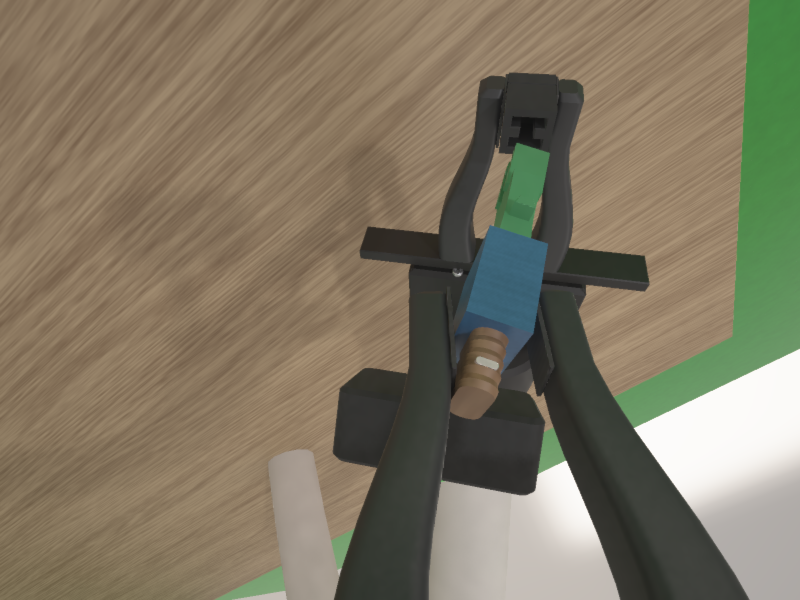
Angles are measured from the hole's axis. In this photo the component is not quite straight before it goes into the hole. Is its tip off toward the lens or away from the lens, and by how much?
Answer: Toward the lens, 2°

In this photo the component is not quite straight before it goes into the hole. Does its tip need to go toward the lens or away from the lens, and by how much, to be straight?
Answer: Away from the lens, 2°

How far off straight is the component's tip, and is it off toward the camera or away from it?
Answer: 2°, toward the camera

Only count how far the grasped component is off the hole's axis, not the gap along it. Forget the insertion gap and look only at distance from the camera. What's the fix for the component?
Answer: Move it toward the camera.

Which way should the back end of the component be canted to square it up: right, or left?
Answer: It should be canted right.

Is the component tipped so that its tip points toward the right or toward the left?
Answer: Its tip points toward the right.

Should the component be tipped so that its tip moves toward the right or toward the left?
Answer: Its tip should move toward the left.

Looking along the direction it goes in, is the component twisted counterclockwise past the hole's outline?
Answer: No.

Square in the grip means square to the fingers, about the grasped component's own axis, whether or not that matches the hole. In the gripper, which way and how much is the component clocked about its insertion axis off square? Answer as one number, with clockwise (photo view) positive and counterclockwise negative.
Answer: 10°

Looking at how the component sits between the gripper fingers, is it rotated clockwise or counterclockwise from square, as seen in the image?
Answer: Clockwise
